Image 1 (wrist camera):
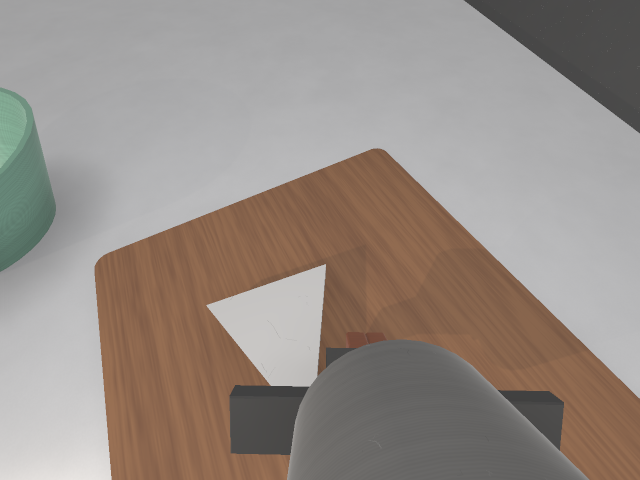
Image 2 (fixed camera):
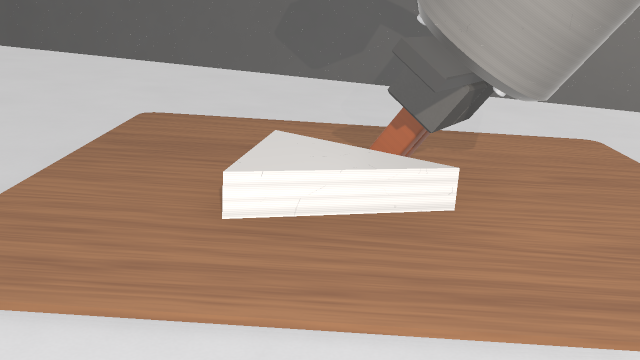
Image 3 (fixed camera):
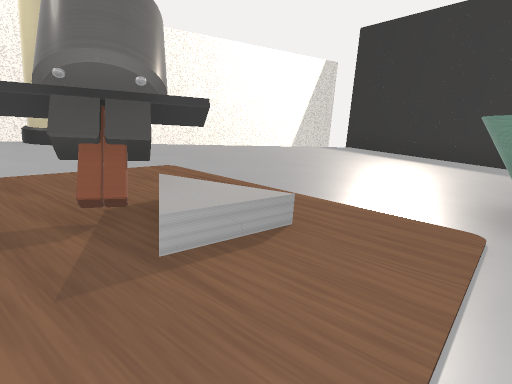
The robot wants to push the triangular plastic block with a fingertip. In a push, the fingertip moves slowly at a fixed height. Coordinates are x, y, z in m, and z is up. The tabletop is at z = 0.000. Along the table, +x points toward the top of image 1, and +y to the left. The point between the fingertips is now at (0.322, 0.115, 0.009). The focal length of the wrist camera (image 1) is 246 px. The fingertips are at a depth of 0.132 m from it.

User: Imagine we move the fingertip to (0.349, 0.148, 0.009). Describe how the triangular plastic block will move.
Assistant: It slides, and turns counterclockwise by about 20° (seen from above).

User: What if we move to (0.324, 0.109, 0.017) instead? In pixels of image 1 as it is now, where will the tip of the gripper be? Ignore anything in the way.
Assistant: (379, 336)

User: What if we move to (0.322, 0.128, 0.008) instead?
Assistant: (340, 342)
